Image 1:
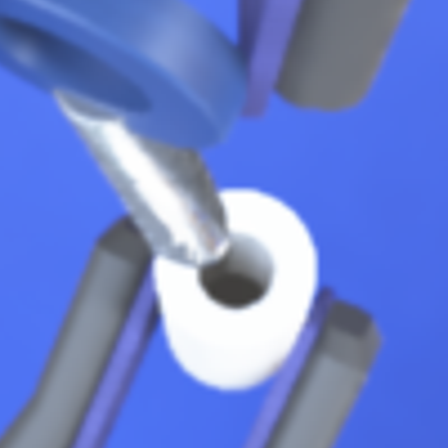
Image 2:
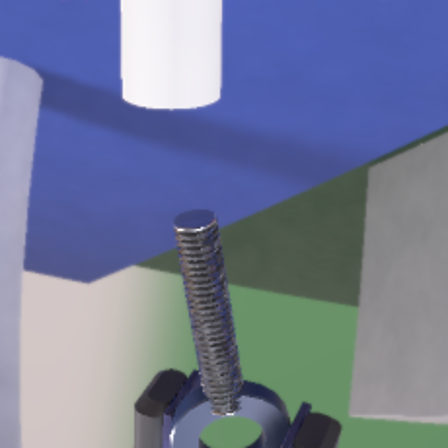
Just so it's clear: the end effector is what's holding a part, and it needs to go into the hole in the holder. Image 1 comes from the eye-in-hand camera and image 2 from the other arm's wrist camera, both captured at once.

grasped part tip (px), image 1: (190, 228)
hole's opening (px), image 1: (235, 268)
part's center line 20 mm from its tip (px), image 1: (139, 137)
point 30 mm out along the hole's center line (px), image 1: (238, 188)
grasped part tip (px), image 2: (194, 218)
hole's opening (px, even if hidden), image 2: (171, 94)
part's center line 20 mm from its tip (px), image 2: (215, 344)
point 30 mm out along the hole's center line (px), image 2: (171, 304)
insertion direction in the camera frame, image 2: [0.00, -0.96, -0.28]
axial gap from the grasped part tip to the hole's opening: 16 mm
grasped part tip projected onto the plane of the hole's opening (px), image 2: (195, 97)
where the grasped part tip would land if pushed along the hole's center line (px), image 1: (193, 267)

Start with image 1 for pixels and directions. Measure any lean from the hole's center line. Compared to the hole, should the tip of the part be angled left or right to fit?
Left.

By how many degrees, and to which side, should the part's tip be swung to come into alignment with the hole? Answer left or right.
8 degrees, left

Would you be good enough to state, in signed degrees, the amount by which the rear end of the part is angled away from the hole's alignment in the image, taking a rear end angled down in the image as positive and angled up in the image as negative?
-5°

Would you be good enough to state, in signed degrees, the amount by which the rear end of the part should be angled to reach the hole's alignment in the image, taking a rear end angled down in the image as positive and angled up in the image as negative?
+5°
